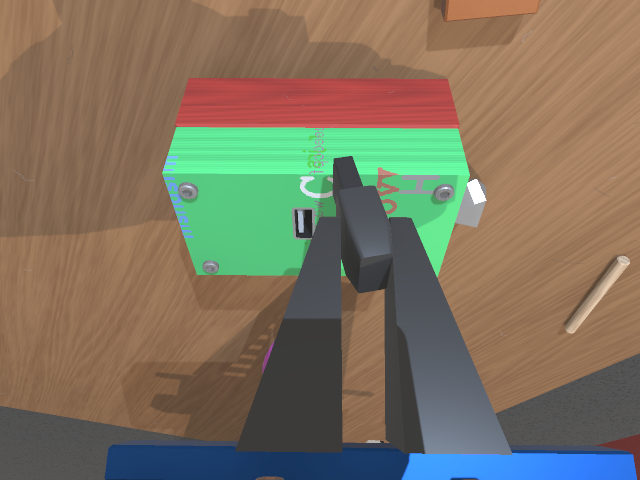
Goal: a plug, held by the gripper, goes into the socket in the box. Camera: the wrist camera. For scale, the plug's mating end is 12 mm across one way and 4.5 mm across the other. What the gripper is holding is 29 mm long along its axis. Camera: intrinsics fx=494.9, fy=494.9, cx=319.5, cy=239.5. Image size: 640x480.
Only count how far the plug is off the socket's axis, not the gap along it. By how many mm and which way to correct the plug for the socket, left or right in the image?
9.6 mm left
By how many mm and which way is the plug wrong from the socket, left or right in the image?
9.6 mm right
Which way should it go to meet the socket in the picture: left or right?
Left
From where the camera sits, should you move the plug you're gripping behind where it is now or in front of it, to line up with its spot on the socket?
Behind
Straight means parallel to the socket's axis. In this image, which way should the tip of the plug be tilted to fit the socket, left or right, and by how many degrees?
Right, 12 degrees
